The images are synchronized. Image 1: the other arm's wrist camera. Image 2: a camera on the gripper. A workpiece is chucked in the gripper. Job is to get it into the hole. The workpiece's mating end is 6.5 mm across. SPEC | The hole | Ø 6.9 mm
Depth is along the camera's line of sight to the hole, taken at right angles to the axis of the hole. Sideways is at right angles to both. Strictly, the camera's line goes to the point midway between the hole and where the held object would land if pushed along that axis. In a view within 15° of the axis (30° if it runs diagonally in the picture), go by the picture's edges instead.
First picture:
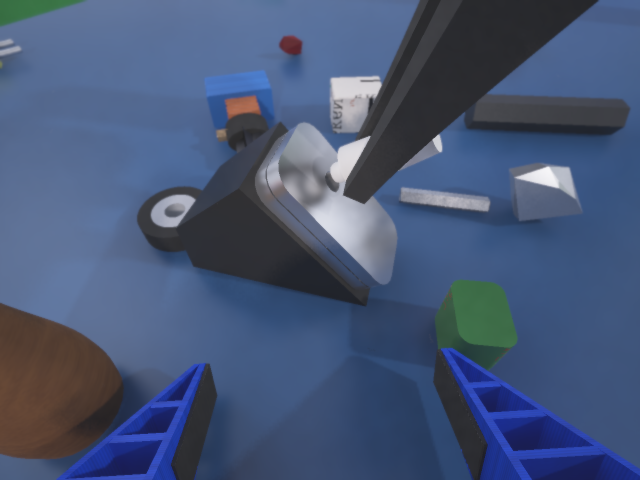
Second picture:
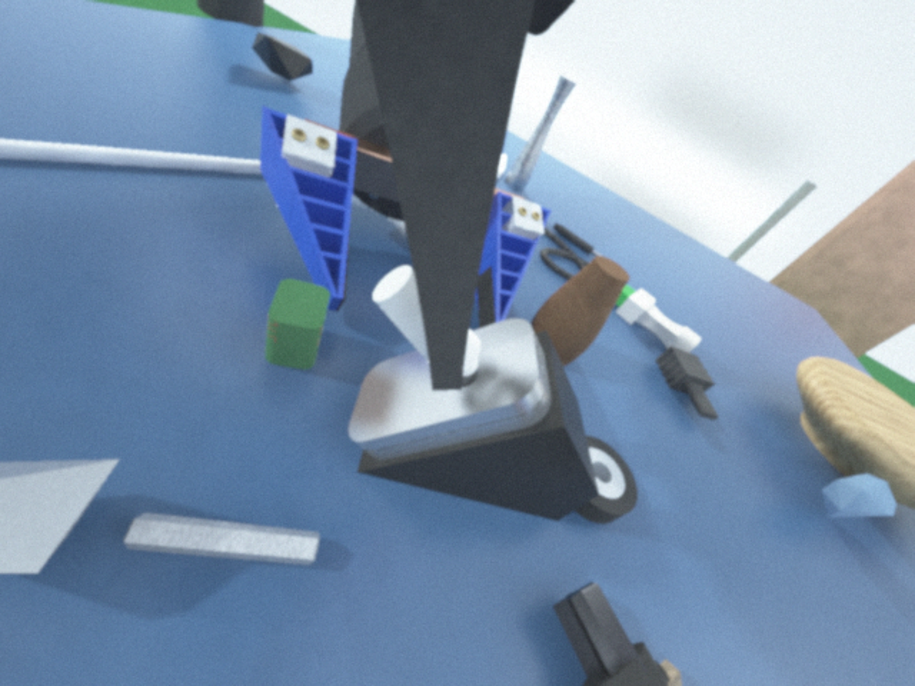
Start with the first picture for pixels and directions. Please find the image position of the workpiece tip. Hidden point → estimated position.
(335, 174)
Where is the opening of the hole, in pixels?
(332, 181)
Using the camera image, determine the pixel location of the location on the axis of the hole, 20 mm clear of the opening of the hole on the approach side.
(384, 155)
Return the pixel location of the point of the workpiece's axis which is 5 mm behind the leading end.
(348, 168)
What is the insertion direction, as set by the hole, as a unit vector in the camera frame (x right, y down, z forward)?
[-0.72, 0.27, 0.63]
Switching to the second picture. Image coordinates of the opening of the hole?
(466, 376)
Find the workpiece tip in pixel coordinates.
(468, 367)
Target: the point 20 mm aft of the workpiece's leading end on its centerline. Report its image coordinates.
(424, 318)
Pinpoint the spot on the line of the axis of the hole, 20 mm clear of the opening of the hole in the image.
(430, 325)
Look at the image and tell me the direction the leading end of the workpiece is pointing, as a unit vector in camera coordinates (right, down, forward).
[0.54, 0.61, 0.58]
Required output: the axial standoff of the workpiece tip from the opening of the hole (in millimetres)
3
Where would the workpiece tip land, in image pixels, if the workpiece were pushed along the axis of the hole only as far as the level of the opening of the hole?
(473, 374)
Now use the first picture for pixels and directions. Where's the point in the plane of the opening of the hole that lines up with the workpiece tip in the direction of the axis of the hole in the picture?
(328, 177)
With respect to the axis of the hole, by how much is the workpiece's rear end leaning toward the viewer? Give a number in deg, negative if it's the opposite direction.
-5
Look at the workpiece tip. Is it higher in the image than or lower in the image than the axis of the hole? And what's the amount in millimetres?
2 mm higher
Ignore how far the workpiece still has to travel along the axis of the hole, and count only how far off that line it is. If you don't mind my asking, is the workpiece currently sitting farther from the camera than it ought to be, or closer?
closer
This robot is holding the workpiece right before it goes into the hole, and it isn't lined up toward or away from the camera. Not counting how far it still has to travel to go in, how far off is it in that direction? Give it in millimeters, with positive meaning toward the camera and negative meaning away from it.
+1 mm
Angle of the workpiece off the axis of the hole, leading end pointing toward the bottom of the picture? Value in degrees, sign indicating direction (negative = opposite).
-5
